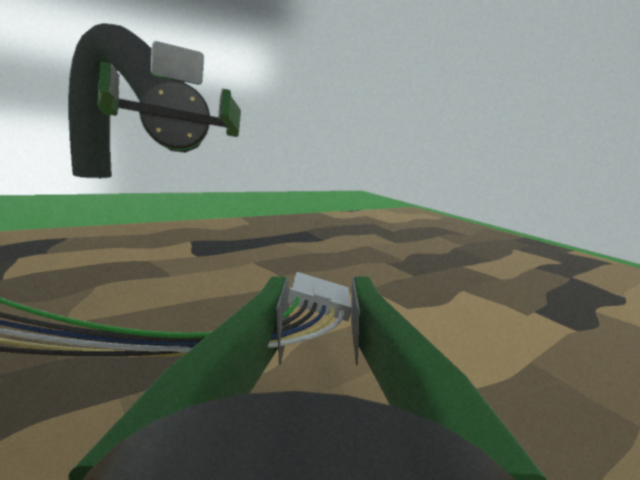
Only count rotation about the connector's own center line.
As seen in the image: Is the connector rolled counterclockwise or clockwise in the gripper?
clockwise

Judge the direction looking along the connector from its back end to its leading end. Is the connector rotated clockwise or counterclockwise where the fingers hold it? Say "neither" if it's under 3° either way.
clockwise

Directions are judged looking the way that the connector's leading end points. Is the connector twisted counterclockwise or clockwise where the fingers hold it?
clockwise

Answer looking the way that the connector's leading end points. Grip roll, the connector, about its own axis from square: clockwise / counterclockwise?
clockwise
